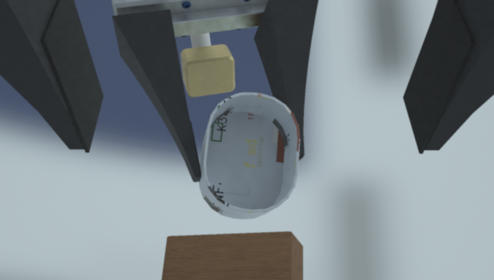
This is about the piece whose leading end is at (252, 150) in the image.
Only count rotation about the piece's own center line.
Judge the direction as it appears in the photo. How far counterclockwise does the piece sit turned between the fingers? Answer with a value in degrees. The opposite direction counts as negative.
-18
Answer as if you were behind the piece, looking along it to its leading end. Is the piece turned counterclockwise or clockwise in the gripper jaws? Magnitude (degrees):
18° counterclockwise
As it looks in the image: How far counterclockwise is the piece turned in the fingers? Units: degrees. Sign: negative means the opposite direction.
-18
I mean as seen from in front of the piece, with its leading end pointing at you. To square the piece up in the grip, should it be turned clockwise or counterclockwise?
Counterclockwise
